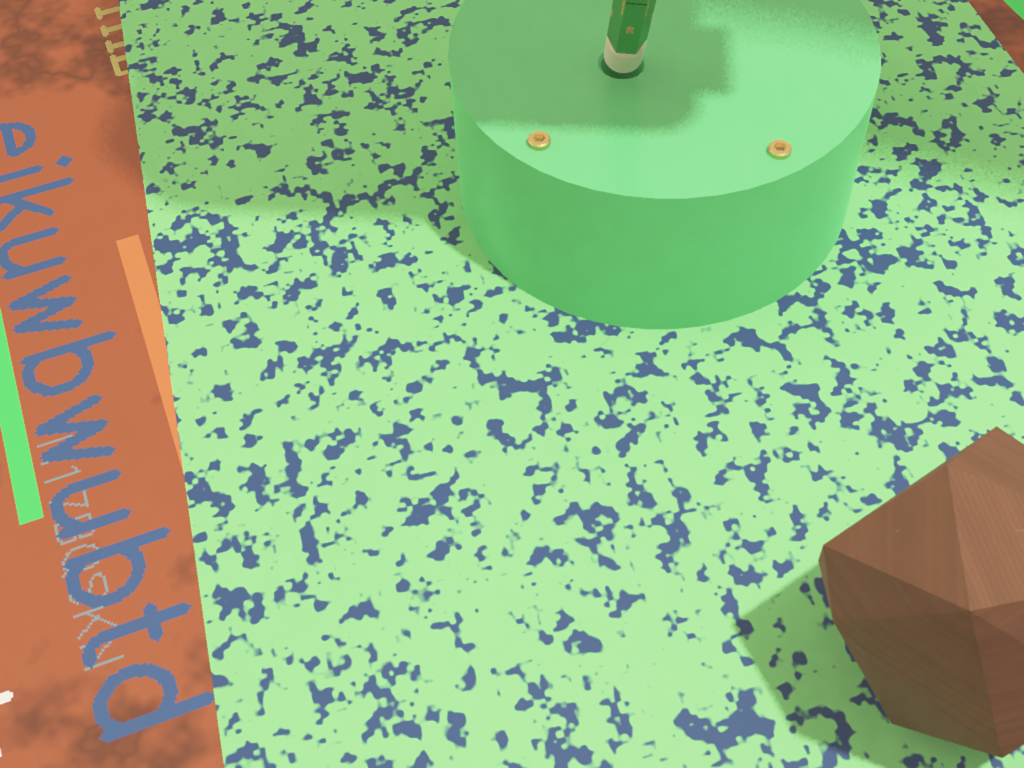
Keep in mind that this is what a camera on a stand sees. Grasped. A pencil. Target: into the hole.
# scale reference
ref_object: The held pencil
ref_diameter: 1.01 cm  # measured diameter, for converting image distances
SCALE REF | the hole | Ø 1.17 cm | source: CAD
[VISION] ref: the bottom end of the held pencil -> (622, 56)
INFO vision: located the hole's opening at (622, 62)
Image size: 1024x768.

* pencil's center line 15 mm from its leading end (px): (628, 30)
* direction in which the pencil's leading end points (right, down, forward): [0.00, 0.17, 0.99]
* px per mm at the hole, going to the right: 3.8
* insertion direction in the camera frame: [0.04, 0.59, 0.81]
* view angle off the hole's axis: 50.3°
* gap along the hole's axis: 4.2 mm
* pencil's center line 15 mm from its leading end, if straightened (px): (625, 8)
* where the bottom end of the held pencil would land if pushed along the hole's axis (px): (622, 69)
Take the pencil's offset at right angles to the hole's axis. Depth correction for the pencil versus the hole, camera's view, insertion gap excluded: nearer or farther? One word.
farther
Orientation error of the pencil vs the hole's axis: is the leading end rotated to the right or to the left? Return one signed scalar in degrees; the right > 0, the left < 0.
-4.0
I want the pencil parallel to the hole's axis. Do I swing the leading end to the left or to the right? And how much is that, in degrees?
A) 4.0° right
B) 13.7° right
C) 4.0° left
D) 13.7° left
A
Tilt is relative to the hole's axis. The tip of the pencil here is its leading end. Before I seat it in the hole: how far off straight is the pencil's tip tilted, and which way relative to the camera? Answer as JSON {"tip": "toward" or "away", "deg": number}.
{"tip": "away", "deg": 25.9}
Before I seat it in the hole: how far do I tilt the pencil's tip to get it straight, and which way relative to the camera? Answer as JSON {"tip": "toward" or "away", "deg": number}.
{"tip": "toward", "deg": 25.9}
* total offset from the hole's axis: 2.6 mm
